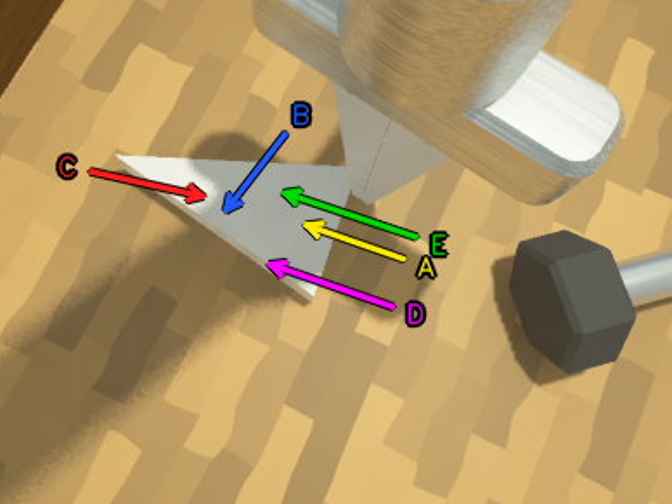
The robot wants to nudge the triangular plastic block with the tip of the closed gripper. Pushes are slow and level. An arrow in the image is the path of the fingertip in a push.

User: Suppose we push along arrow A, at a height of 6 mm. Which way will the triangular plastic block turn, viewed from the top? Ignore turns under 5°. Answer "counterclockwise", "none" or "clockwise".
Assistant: none
